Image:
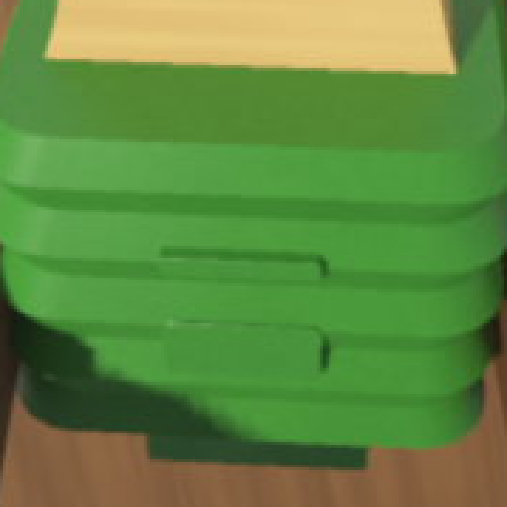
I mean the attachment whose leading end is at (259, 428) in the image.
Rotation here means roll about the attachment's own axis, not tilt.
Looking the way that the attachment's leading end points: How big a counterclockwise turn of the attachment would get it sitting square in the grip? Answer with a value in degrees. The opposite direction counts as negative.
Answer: 4
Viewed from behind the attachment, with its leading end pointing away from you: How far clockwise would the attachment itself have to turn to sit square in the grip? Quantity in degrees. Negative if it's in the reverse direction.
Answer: -4
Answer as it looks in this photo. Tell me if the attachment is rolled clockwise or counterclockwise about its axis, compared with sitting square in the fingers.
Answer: clockwise
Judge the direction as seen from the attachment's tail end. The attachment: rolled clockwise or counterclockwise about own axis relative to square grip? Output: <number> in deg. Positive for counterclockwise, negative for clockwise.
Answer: -4
